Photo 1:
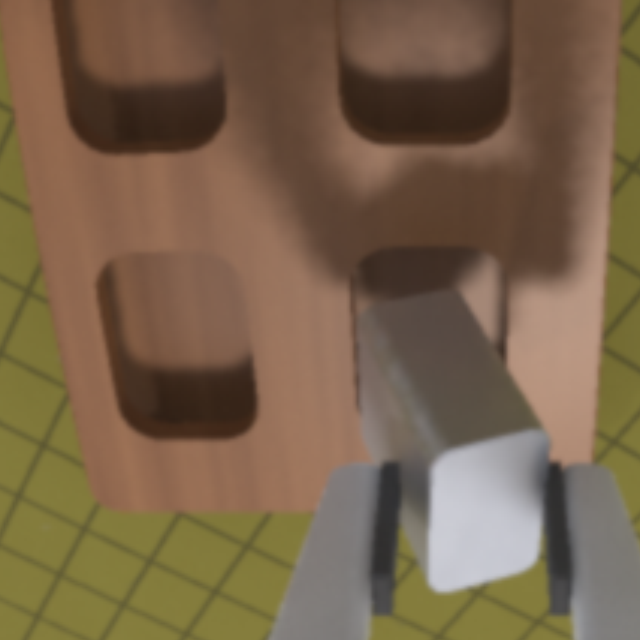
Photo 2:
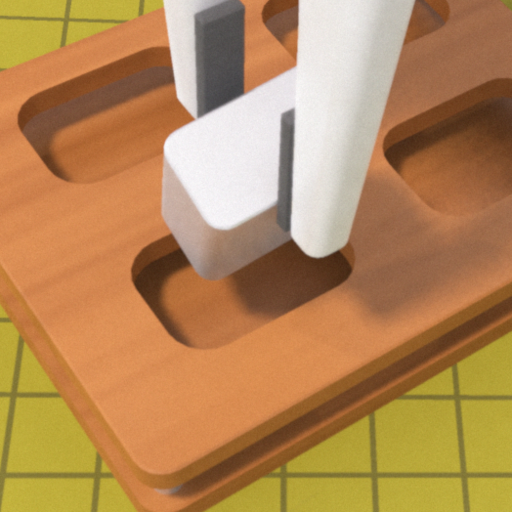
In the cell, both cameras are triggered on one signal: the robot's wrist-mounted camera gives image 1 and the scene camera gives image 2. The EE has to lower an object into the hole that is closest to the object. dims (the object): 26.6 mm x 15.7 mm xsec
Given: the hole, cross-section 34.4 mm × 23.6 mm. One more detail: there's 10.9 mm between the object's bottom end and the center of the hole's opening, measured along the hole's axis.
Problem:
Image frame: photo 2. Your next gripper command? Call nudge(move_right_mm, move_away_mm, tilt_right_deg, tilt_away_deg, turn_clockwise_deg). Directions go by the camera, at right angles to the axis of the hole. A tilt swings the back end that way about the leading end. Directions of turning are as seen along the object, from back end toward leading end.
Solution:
nudge(-1.2, -3.6, -4, 22, 0)
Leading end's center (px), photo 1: (410, 369)
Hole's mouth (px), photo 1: (430, 348)
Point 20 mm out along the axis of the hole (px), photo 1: (425, 421)
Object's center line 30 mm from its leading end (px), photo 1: (487, 514)
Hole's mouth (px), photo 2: (244, 264)
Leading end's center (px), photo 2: (252, 205)
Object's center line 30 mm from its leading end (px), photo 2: (269, 143)
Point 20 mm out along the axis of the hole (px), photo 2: (245, 186)
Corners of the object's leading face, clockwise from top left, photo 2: (153, 204), (297, 125), (349, 206), (206, 288)
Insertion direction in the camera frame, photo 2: [-0.10, 0.61, 0.79]
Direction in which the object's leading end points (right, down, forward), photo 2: [-0.18, 0.26, 0.95]
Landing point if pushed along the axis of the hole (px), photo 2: (252, 246)
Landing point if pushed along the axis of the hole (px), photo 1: (414, 331)
